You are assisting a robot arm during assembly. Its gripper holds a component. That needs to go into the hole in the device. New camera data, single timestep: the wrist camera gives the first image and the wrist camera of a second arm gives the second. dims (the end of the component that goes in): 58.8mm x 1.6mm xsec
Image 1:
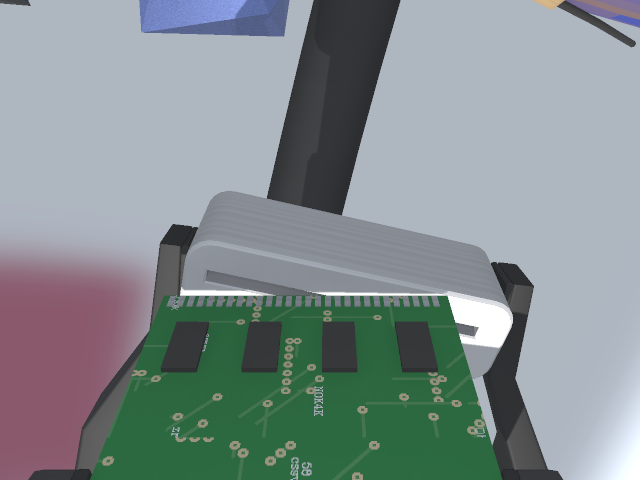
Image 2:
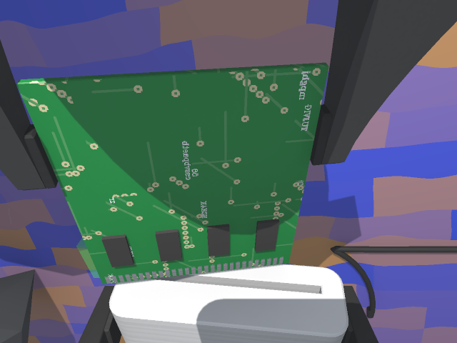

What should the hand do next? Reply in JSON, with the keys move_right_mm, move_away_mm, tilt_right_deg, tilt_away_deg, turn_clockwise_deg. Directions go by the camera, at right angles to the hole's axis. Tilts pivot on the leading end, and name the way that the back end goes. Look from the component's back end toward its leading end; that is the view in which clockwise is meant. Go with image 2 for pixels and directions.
{"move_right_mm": 8.3, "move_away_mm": -3.1, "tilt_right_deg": -1, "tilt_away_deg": 1, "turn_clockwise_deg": 14}

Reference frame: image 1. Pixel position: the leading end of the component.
(305, 297)

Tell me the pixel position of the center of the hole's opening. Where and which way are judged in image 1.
(344, 305)

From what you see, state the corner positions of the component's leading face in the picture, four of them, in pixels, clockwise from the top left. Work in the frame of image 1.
(168, 294), (442, 294), (442, 301), (169, 301)

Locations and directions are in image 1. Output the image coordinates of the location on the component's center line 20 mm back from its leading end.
(302, 364)

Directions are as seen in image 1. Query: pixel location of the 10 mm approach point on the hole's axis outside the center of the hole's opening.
(345, 335)

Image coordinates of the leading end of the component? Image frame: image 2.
(198, 271)

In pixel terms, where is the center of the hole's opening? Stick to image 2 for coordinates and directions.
(225, 280)

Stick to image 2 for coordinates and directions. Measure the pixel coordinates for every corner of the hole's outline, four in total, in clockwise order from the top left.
(134, 269), (321, 285), (321, 292), (132, 276)

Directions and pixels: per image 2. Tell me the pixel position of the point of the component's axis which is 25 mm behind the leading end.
(193, 219)

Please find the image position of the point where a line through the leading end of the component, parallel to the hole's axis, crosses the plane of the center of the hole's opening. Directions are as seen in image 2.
(198, 275)

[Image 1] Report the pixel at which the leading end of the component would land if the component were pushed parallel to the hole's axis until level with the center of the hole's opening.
(306, 292)
